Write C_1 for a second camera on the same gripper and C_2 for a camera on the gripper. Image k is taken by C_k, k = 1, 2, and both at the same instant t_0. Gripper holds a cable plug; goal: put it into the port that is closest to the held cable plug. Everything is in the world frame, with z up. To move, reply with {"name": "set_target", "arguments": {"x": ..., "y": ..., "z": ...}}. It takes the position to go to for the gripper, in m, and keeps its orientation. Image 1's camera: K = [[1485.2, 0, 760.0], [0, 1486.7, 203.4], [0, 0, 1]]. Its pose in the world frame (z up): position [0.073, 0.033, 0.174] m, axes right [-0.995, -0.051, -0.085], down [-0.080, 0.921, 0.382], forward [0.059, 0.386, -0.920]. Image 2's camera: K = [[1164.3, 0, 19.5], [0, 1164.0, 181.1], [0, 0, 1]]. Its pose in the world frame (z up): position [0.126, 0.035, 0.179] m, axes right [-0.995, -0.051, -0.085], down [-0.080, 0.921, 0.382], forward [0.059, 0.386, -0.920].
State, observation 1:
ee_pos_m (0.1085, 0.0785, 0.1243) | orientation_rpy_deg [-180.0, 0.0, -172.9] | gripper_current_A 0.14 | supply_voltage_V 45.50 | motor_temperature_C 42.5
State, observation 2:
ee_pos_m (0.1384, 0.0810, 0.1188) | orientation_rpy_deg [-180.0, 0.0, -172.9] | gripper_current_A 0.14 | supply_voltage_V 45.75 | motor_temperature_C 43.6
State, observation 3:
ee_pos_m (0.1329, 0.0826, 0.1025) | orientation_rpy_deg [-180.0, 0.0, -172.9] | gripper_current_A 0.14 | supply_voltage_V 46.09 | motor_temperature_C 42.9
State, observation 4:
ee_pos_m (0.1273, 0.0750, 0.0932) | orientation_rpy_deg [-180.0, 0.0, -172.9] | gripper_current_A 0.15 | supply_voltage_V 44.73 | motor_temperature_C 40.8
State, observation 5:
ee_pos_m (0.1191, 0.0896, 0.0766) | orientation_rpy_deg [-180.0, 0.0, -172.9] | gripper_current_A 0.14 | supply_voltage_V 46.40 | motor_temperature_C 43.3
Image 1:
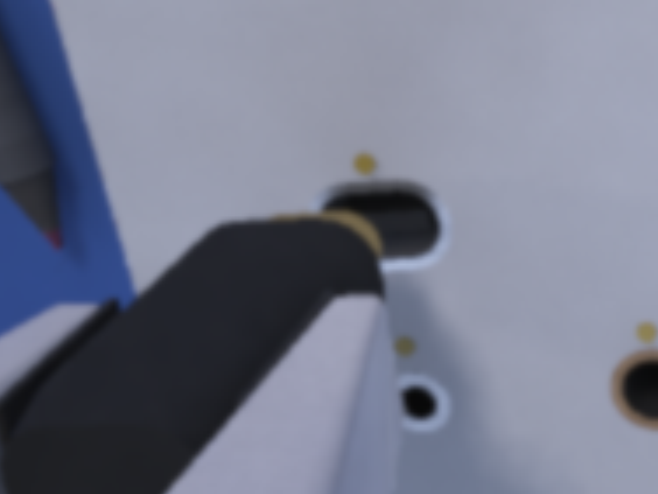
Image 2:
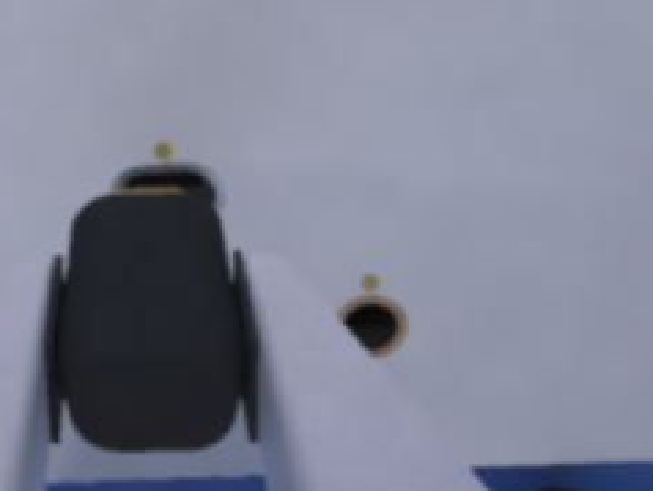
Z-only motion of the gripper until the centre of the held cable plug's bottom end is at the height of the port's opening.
{"name": "set_target", "arguments": {"x": 0.1191, "y": 0.0896, "z": 0.0685}}

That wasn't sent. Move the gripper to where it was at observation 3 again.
{"name": "set_target", "arguments": {"x": 0.1329, "y": 0.0826, "z": 0.1025}}
